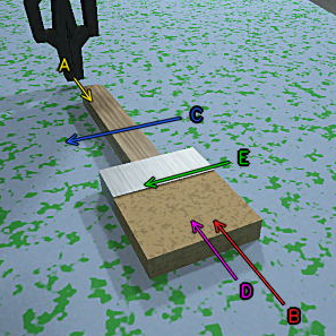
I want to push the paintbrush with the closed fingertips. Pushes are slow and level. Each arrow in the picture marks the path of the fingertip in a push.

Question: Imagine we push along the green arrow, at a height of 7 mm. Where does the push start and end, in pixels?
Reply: From [228, 162] to [145, 184]

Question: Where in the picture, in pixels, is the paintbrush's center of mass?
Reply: [147, 167]

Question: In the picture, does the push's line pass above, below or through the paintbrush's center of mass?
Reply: Below it

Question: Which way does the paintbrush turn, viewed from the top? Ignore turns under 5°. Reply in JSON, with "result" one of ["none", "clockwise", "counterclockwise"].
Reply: {"result": "clockwise"}
